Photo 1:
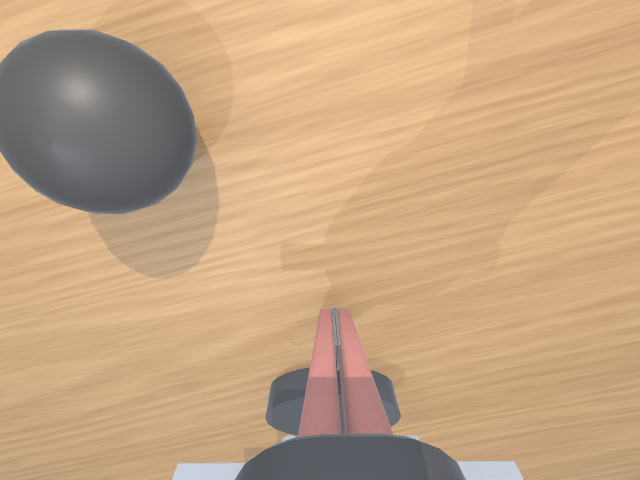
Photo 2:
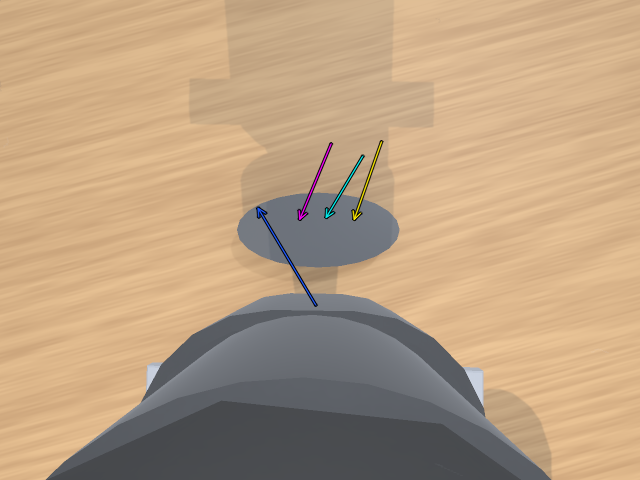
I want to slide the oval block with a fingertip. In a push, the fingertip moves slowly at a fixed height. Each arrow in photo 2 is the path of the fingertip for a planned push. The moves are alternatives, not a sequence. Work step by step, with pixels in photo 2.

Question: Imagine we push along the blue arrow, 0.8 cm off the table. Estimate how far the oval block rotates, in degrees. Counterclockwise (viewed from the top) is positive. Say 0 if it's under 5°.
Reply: Center of mass: [318, 231]
Path: [315, 305] to [258, 208]
Looking along the push, its line passes 2.0 cm left of the center of mass.
Pushing on the left turns it clockwise.
Answer: -42

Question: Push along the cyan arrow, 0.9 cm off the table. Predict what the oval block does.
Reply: Center of mass: [318, 231]
Path: [362, 156] to [326, 217]
The line of the push goes through the center of mass.
That leaves almost no lever to turn it.
Answer: It slides along with almost no turn.
